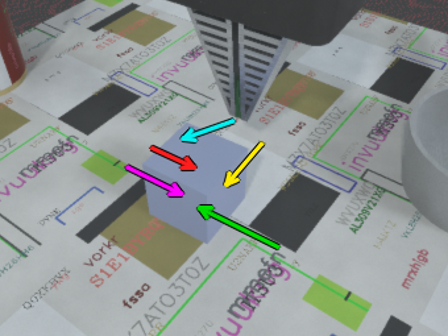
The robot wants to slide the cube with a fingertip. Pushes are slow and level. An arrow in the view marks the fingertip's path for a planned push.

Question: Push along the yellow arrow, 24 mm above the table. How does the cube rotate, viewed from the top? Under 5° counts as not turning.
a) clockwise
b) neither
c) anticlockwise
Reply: a
